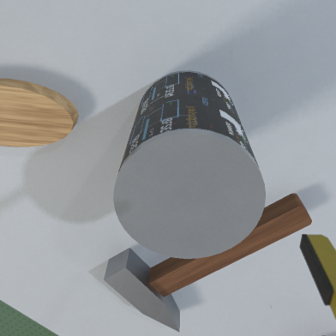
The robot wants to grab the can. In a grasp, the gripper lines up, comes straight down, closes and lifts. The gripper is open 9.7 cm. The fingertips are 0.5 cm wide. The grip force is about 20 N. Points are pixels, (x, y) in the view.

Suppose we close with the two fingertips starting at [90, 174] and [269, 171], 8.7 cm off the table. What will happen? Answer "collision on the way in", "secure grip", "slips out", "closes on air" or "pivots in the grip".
secure grip
